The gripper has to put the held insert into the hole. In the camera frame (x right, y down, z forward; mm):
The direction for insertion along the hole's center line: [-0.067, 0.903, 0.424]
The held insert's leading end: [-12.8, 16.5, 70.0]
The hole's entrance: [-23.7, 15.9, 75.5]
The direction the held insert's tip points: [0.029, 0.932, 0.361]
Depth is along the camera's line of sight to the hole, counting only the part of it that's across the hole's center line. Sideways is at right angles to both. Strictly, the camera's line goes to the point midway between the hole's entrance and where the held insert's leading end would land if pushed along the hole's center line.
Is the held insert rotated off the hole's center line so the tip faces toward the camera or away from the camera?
Toward

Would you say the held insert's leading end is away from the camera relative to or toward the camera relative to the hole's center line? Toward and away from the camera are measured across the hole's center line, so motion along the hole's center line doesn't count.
Toward

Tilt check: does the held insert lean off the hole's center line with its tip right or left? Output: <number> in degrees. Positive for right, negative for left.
4.4

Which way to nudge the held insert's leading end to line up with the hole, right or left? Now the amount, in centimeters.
0.91 cm left
